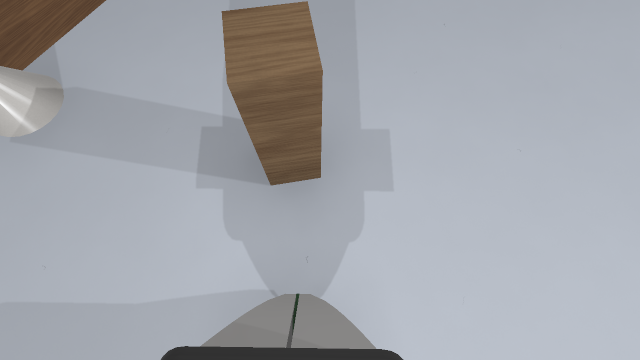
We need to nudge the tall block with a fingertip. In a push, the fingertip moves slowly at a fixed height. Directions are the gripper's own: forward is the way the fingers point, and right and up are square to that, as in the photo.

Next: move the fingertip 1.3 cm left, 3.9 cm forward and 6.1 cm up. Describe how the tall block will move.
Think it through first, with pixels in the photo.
The push goes from (297, 308) to (281, 172).
In the photo, it goes mostly up.
The center of mass is at (284, 116). Projected to the push's height, it's at (291, 152).
The push's line passes left of the center of mass.
Pushing up, left of the center of mass, turns it clockwise.
Answer: It slides, and turns clockwise by about 15° (seen from above).

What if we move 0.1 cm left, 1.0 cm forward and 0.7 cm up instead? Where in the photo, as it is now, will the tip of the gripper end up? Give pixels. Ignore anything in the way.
(296, 283)
